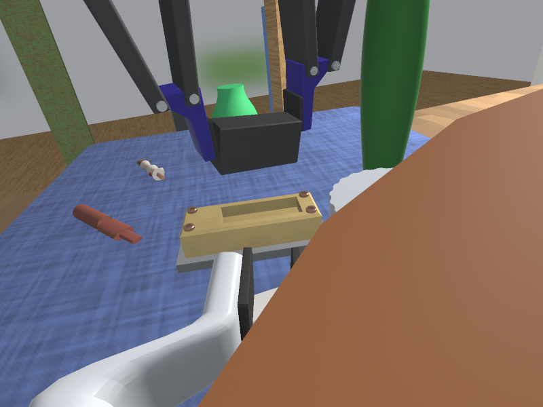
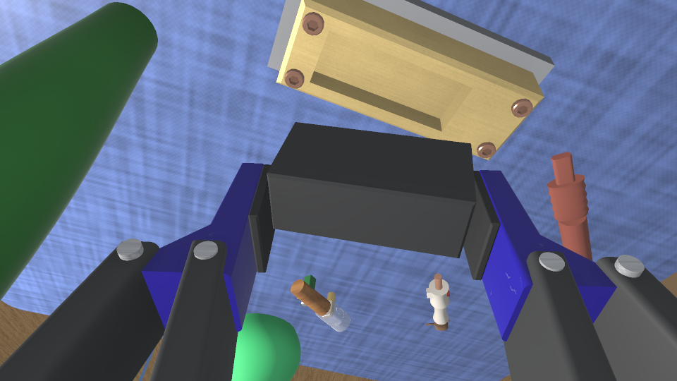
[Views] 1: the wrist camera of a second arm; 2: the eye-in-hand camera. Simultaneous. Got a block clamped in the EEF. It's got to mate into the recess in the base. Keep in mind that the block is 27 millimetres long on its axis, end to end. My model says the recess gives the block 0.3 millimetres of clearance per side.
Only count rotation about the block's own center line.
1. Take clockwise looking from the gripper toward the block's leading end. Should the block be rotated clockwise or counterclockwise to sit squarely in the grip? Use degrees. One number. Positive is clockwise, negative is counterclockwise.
-1
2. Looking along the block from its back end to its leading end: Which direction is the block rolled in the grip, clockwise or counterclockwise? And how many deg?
clockwise, 1°
